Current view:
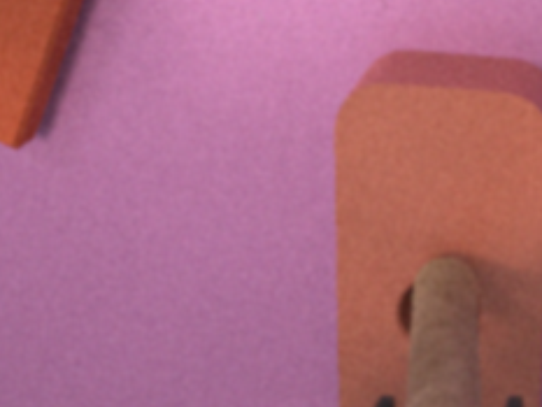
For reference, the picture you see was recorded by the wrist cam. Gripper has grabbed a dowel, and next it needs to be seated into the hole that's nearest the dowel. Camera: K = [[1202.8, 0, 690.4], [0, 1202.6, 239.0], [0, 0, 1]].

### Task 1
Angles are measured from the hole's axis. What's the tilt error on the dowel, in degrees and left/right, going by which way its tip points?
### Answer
6.8° left

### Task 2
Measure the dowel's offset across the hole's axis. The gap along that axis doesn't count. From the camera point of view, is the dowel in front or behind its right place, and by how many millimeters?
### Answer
In front, 6 mm

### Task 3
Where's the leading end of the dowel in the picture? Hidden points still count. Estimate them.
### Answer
x=445, y=282

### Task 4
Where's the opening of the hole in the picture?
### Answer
x=438, y=315

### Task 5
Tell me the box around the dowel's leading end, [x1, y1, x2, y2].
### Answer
[422, 261, 468, 302]

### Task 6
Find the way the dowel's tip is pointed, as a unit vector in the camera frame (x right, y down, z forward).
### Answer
[-0.18, -0.39, 0.90]

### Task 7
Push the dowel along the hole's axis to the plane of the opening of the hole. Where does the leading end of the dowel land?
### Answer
x=447, y=276

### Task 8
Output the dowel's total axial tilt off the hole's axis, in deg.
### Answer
7.2
